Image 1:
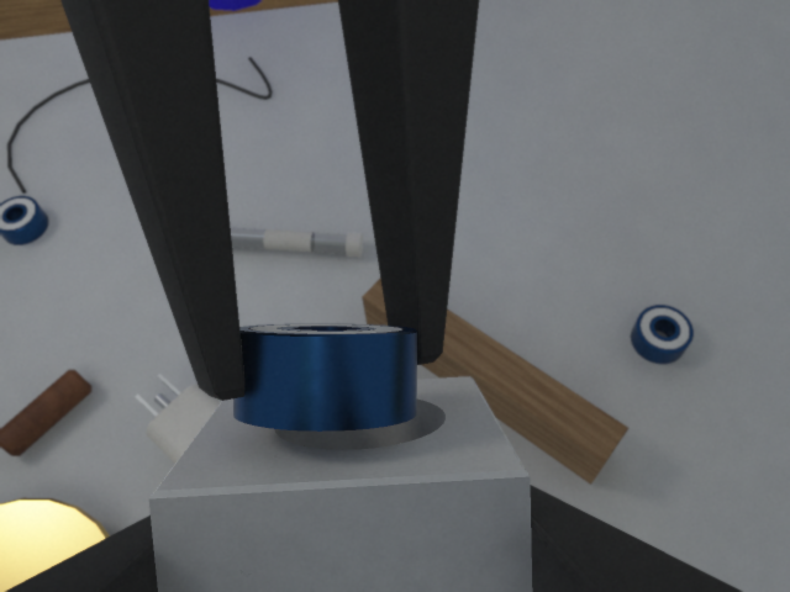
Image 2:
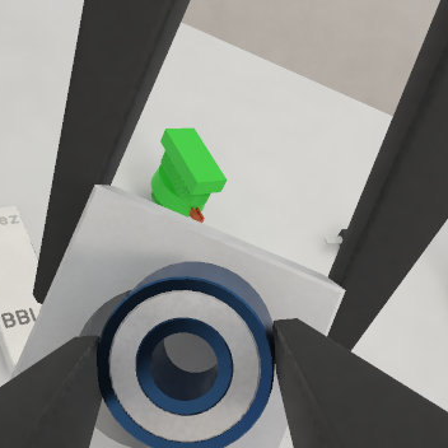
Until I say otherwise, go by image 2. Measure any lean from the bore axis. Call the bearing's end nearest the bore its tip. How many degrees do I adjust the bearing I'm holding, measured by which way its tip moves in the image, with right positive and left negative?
-6°
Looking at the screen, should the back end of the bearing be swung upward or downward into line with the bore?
upward
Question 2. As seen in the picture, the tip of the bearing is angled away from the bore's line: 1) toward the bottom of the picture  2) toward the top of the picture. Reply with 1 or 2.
2
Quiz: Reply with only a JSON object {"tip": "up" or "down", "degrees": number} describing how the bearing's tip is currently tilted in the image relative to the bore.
{"tip": "up", "degrees": 5}
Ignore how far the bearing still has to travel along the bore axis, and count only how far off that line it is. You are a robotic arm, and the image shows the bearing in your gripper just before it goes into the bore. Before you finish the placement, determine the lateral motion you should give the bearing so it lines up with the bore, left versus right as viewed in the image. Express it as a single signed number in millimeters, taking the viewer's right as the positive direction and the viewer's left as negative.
-7.0 mm
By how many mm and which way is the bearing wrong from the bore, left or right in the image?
7.0 mm right
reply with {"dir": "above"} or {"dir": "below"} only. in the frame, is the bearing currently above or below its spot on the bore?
{"dir": "above"}
